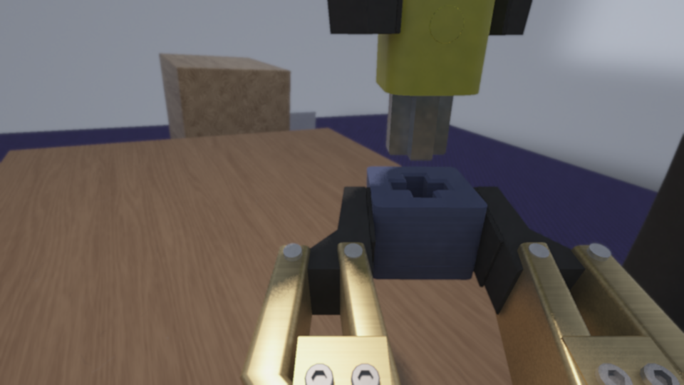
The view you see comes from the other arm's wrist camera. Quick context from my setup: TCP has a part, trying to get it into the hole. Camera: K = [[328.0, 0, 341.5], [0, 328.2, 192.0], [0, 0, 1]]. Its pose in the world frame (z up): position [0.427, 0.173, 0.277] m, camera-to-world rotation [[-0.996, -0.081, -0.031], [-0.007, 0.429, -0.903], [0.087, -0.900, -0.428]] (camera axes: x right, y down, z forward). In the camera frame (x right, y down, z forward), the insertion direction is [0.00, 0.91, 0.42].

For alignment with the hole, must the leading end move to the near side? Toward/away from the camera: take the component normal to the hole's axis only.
no

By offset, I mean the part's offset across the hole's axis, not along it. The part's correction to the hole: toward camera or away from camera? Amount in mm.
Away from camera, 1.9 mm.

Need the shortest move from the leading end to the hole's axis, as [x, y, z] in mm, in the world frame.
[-3.0, -1.2, 0.2]

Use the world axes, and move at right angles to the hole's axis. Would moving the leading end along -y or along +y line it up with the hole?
-y

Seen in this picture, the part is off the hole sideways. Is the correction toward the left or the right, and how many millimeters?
Toward the right, 2.6 mm

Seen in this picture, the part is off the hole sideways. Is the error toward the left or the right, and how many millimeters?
Toward the left, 2.6 mm

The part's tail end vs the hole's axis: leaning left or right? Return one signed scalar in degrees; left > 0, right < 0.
0

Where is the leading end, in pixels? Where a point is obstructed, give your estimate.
(414, 151)

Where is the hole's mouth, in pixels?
(419, 184)

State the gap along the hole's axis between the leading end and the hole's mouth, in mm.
11.5

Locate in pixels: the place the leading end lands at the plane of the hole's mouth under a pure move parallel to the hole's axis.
(411, 185)

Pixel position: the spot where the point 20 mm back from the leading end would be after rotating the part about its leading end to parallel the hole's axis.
(421, 84)

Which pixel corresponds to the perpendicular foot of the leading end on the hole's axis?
(423, 150)

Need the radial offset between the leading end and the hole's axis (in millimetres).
3.3
